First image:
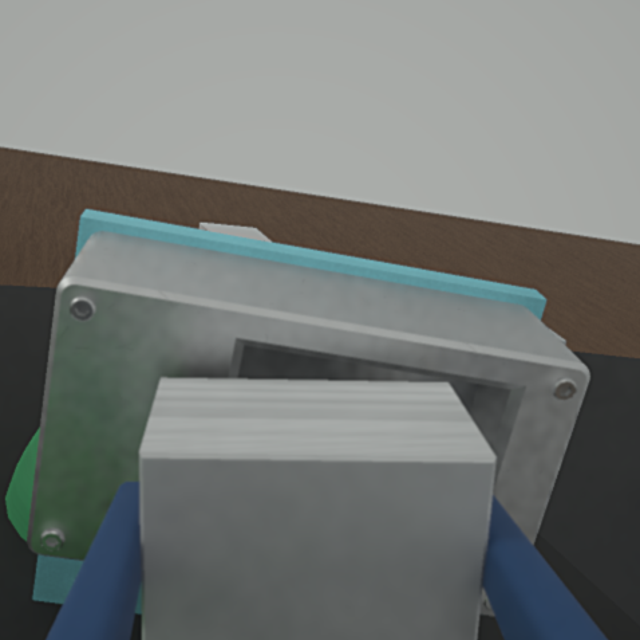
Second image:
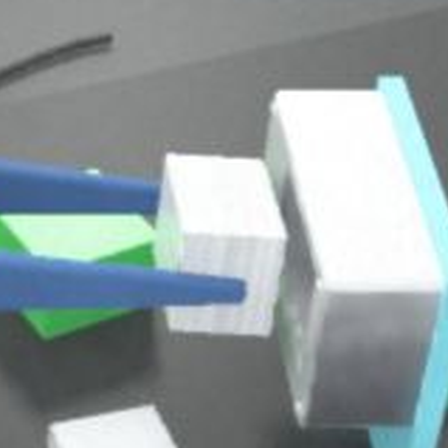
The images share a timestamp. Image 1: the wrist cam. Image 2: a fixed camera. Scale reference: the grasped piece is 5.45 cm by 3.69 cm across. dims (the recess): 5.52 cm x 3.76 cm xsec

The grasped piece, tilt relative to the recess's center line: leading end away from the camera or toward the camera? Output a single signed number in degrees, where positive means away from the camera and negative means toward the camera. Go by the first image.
3.6
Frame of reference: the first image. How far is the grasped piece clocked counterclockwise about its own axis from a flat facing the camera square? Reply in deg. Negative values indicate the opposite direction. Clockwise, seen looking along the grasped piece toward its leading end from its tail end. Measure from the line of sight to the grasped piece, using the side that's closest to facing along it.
-9.0
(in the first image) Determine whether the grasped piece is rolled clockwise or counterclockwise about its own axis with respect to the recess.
counterclockwise
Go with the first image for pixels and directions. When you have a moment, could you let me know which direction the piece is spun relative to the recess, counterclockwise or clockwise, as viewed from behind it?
Counterclockwise
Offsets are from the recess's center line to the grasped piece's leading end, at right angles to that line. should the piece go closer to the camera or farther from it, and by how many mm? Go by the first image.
farther from the camera, 4 mm
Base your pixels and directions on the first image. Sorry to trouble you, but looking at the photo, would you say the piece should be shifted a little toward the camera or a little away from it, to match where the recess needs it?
away
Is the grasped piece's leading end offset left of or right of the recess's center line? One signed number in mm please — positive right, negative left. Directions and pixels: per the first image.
-12
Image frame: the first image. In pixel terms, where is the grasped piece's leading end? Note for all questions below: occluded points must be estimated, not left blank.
[301, 468]
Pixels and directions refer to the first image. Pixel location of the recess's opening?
[360, 455]
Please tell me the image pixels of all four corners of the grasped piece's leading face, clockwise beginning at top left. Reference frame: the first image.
[164, 379], [444, 384], [429, 550], [165, 548]
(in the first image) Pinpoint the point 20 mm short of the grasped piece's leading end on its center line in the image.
[308, 520]
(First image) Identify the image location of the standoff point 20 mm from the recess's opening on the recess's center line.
[375, 509]
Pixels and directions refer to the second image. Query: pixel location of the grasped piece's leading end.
[266, 246]
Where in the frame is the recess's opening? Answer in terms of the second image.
[293, 267]
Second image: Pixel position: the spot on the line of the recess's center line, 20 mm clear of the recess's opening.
[233, 267]
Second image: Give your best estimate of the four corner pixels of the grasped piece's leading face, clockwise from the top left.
[263, 162], [287, 238], [270, 333], [247, 253]
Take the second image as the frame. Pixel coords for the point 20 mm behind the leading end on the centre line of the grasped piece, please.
[207, 243]
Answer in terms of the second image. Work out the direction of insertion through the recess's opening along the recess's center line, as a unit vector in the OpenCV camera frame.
[1.00, -0.01, 0.02]
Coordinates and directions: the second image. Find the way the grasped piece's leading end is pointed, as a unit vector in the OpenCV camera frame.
[1.00, 0.06, 0.03]
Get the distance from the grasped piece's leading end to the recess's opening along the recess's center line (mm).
7
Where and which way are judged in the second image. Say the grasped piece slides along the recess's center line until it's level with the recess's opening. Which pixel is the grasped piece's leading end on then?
[286, 246]
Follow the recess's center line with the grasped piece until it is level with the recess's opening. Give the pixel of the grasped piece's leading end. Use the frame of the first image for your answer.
[299, 451]
